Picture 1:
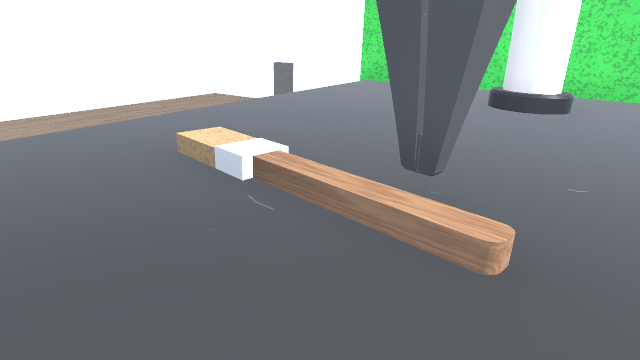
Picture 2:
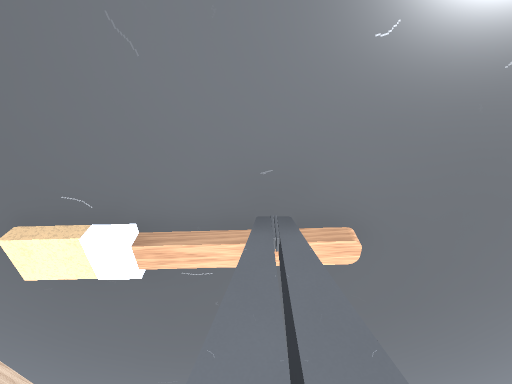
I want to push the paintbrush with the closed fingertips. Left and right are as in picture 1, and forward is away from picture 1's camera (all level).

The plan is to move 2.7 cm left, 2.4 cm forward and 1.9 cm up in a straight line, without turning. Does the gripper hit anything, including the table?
No
